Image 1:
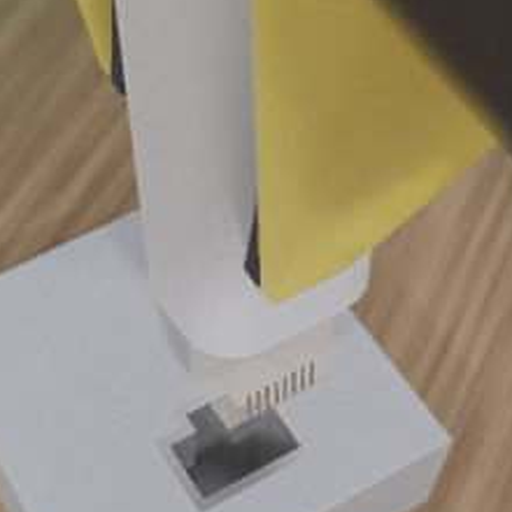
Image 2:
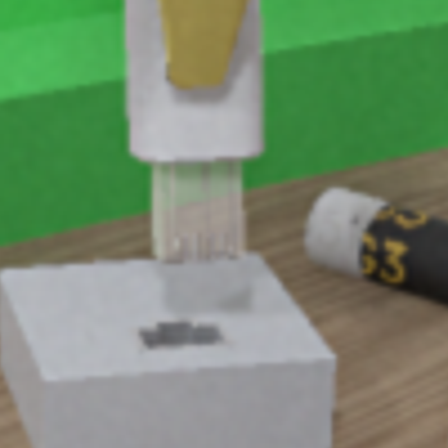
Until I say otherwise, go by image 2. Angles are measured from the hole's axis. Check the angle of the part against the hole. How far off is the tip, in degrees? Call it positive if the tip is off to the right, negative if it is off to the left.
+2°

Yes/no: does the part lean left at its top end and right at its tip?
yes

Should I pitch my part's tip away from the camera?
Yes.

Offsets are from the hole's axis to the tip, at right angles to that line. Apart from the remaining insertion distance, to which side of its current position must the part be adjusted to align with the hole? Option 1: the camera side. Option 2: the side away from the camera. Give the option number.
1

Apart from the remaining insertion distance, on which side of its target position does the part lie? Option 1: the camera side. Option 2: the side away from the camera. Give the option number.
2

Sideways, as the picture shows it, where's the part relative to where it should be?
Too far right
